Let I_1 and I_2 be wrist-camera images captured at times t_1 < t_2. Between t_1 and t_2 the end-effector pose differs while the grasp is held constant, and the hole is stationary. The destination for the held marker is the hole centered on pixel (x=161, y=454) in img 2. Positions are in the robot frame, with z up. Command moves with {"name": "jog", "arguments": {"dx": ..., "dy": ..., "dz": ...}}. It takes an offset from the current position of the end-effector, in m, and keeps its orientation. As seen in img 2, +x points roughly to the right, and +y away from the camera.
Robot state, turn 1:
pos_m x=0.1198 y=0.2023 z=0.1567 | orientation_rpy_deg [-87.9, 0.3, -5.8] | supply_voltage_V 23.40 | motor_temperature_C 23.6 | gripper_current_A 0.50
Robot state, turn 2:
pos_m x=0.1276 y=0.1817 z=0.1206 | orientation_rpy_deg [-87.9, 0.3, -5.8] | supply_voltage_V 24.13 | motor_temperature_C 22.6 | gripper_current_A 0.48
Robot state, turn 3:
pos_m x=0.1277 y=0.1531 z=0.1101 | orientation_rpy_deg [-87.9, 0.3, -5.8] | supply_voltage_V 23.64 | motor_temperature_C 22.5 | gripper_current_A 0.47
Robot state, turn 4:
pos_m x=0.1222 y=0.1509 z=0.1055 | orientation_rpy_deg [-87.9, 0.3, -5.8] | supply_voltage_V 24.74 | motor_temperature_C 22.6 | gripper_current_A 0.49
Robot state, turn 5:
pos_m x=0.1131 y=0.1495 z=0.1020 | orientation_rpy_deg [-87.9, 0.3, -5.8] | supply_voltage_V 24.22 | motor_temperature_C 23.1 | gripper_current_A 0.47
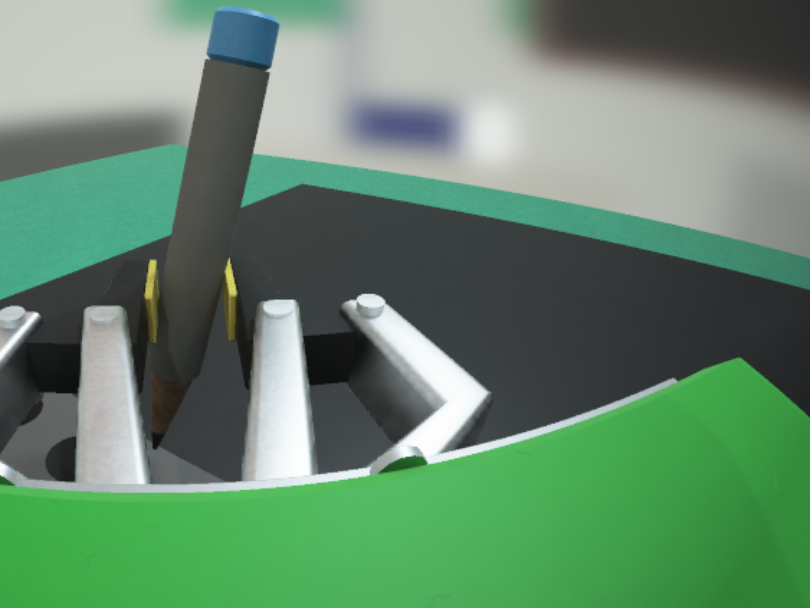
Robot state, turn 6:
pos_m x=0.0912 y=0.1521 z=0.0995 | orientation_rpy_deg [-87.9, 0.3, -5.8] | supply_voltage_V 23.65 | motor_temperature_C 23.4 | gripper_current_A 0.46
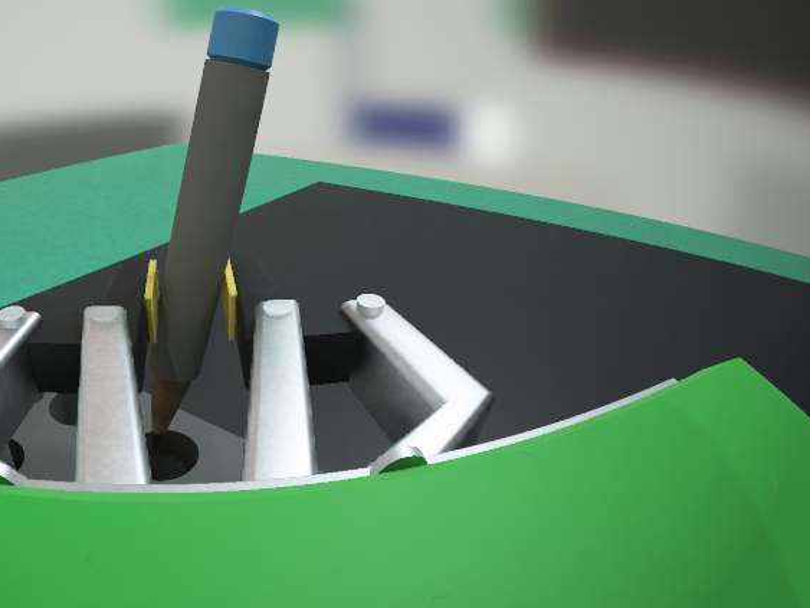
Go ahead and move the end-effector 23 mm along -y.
{"name": "jog", "arguments": {"dx": 0.0000, "dy": -0.0230, "dz": 0.0000}}

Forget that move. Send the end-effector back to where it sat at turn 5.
{"name": "jog", "arguments": {"dx": 0.0219, "dy": -0.0026, "dz": 0.0025}}

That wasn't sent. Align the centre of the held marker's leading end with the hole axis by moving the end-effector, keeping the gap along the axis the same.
{"name": "jog", "arguments": {"dx": 0.0015, "dy": 0.0045, "dz": 0.0000}}
